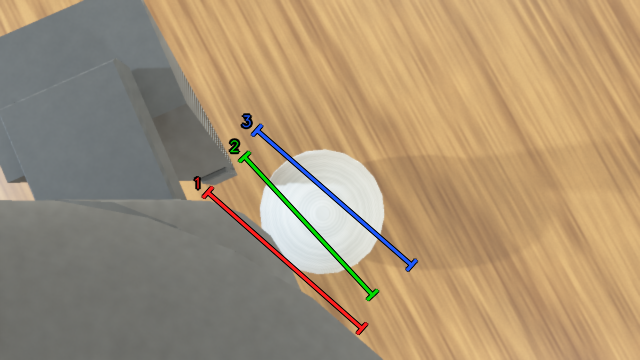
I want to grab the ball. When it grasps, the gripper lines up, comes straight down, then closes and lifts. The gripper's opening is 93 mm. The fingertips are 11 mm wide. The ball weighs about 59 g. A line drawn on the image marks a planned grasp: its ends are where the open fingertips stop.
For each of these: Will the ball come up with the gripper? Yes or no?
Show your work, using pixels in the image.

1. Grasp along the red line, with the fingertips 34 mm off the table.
Open fingertips: (207, 192) and (361, 328)
Way in: clear.
The fingers overlap it by 13 mm from their tips.
They meet a corner or a slope.
That's too steep for friction to hold.
Answer: No
